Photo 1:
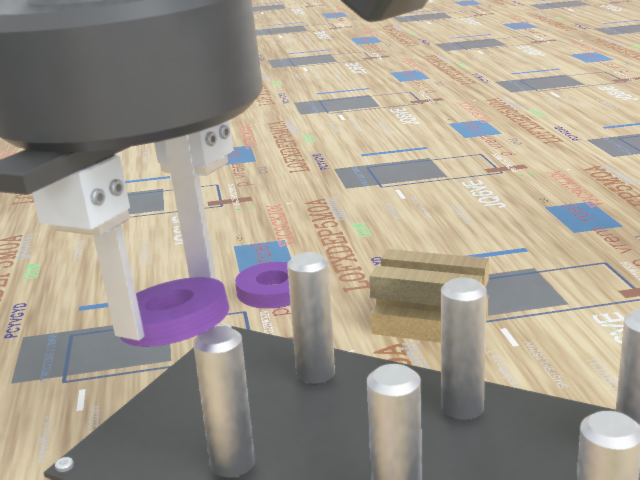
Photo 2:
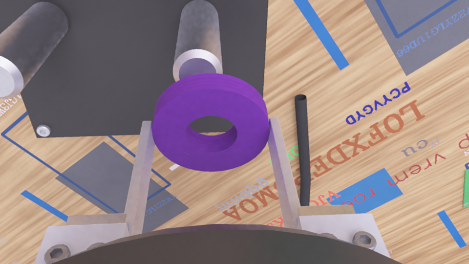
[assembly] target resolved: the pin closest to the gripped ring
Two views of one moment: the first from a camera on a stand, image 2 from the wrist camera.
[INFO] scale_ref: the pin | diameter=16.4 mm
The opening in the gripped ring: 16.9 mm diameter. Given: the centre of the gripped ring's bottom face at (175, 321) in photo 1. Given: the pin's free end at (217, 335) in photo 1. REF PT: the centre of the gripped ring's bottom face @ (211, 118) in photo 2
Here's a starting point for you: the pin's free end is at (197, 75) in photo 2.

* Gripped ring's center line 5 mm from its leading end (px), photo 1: (171, 307)
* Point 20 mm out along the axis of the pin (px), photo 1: (210, 282)
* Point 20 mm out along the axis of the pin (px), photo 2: (196, 108)
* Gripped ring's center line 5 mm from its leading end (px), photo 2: (211, 128)
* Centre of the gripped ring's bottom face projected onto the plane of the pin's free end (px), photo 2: (211, 110)
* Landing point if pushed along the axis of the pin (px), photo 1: (176, 332)
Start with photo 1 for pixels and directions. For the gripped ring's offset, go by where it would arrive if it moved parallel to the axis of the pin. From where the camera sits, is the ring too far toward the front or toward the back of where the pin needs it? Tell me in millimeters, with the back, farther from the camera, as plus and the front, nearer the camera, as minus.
+5.5 mm
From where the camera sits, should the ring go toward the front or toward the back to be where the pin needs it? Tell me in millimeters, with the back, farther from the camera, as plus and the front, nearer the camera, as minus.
-5.5 mm
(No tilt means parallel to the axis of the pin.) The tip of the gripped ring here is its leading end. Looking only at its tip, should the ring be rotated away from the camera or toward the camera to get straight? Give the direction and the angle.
Away from the camera, 7°
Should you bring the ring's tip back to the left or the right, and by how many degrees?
The left, 7°
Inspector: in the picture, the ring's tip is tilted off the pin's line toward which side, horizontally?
Right
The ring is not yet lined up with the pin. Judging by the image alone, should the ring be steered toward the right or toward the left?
Toward the right
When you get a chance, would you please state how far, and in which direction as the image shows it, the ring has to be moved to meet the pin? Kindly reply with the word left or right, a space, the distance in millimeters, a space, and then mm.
right 13.3 mm
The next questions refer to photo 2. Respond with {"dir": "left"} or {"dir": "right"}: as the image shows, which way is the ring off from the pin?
{"dir": "right"}
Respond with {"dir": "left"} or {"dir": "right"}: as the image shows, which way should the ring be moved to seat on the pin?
{"dir": "left"}
